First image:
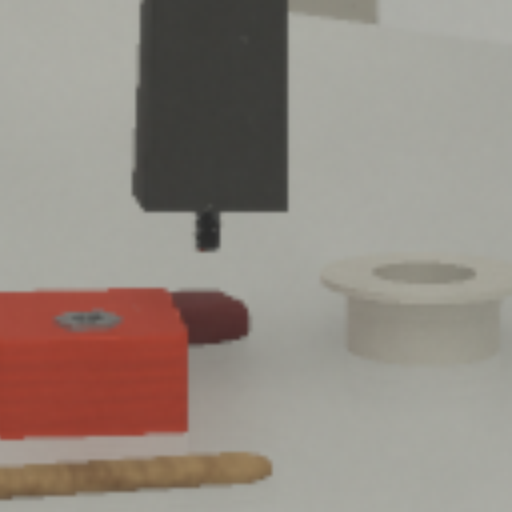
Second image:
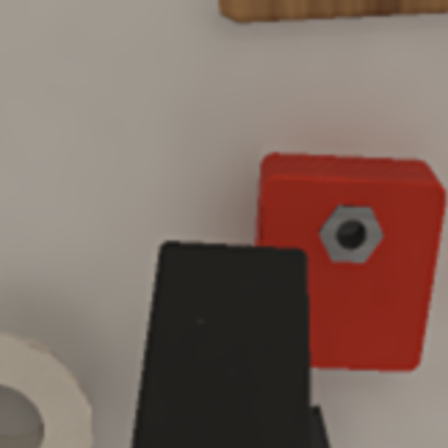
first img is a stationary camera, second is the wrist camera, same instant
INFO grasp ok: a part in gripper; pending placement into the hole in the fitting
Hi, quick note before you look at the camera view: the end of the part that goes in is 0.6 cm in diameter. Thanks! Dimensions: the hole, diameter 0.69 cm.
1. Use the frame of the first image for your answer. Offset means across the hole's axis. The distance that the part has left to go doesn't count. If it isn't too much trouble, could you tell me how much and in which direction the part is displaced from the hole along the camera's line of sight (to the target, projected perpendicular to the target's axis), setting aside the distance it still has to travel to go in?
13 mm away from the camera
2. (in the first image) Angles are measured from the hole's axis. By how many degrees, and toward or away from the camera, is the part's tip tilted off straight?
2.3 degrees, toward the camera.
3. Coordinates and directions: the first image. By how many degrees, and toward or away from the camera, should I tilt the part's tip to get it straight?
2.3 degrees, away from the camera.
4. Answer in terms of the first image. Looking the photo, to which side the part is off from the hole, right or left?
Right
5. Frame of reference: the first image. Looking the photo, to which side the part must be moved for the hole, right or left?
Left
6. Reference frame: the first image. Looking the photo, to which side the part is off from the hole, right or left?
Right
